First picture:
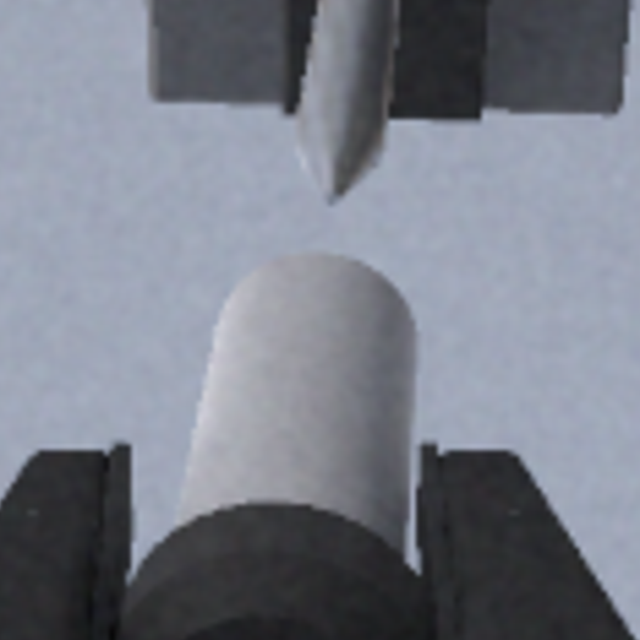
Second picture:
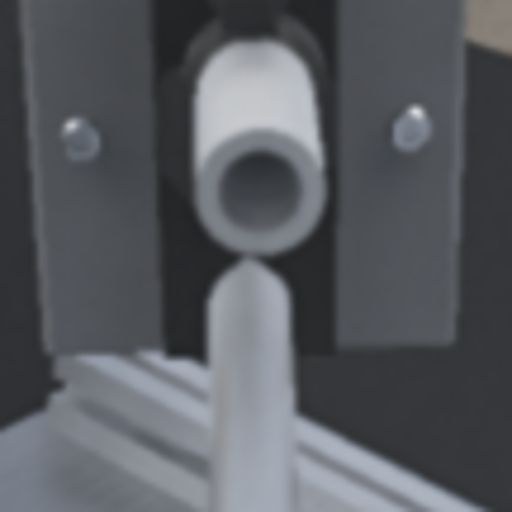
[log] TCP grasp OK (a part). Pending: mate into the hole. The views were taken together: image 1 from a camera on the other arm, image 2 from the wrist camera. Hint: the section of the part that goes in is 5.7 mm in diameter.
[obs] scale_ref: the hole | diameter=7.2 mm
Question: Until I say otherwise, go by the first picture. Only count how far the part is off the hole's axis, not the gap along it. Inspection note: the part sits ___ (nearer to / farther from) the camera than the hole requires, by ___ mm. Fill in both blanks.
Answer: Nearer to, 1.2 mm
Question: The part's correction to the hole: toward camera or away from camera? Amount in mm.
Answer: Away from camera, 1.2 mm.
